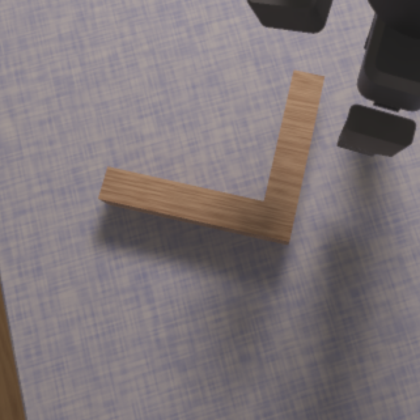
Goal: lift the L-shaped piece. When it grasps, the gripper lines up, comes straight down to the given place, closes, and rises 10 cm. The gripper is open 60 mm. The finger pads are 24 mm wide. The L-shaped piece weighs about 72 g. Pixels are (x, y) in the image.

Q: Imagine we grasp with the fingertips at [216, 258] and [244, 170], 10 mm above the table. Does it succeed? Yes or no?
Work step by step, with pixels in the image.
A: Way in: clear.
The fingers overlap it by 17 mm from their tips.
Width at the pads: 22 mm
Once gripped, the pads press on it head-on.
Weight: about 72 g
Center of mass: [240, 178], 23 mm horizontally from the middle of where it's gripped
The pads can hold that.
Answer: Yes
